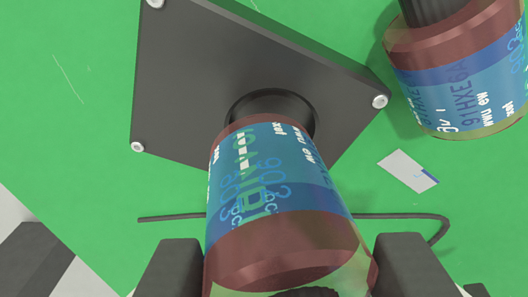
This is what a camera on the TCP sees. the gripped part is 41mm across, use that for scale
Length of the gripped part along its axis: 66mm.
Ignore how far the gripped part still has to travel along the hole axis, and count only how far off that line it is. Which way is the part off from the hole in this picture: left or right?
left
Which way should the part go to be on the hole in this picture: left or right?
right
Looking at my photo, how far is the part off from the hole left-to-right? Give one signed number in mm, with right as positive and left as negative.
-4.3 mm
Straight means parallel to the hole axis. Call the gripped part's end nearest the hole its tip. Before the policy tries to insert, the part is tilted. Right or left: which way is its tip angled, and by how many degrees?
Left, 10 degrees
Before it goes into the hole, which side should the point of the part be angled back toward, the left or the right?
It should be angled back toward the right.
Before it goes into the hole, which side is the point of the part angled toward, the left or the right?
It's angled toward the left.
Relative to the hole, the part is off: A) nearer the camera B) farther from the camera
A
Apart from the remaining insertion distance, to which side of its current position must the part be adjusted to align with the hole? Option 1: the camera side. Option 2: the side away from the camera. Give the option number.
2
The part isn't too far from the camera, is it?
No, it isn't.
